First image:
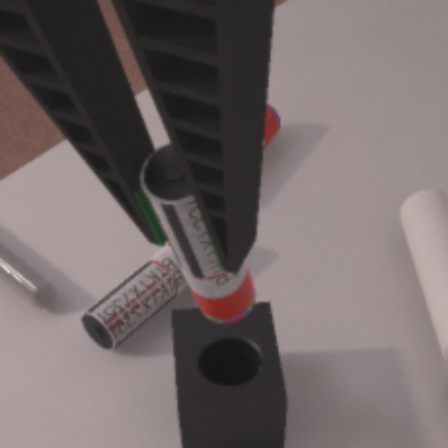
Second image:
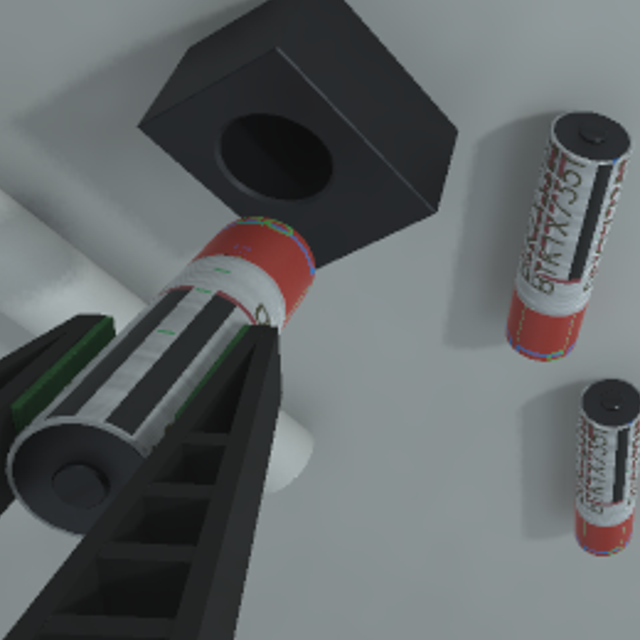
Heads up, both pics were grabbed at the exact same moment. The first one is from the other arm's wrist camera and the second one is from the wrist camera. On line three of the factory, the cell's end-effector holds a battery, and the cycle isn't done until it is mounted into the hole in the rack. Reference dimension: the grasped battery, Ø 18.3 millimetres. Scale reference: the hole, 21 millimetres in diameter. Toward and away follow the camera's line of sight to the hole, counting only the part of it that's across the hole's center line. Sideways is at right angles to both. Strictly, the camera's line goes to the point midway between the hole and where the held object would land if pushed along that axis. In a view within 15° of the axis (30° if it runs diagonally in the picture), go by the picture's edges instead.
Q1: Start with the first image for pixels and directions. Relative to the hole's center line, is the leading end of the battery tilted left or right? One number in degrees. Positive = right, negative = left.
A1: 10

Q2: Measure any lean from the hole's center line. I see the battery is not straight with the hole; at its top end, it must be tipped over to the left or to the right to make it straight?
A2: It must be tipped to the right.

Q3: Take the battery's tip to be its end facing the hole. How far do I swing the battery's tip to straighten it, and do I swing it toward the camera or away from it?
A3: 17°, toward the camera

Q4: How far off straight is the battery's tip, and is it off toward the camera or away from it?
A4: 17°, away from the camera

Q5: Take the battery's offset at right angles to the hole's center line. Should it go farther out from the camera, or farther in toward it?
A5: Farther in toward the camera, 6.4 mm.

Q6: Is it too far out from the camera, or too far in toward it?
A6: Too far out from the camera, 6.4 mm.
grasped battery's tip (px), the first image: [227, 298]
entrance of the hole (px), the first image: [229, 359]
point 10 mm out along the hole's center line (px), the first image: [229, 339]
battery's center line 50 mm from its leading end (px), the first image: [191, 207]
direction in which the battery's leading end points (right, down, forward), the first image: [0.23, 0.33, 0.92]
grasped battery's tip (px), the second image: [264, 263]
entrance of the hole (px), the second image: [275, 161]
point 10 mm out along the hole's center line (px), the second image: [259, 194]
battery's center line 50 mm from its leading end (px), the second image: [139, 414]
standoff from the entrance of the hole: 22.5 mm
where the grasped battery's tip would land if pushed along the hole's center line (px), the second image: [298, 184]
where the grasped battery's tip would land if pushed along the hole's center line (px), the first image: [228, 345]

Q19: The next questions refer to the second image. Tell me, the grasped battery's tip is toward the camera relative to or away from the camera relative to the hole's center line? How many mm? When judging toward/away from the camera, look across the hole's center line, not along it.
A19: away, 3.4 mm
